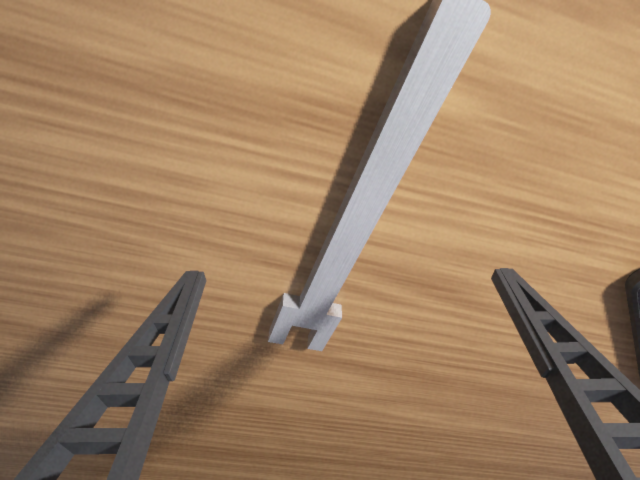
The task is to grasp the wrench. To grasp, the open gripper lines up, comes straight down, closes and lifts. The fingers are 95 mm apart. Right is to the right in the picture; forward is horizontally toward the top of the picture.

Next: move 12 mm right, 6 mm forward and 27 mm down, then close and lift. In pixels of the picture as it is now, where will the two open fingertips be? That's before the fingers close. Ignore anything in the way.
[252, 211] and [502, 209]

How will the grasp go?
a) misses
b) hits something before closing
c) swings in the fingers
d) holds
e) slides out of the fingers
a
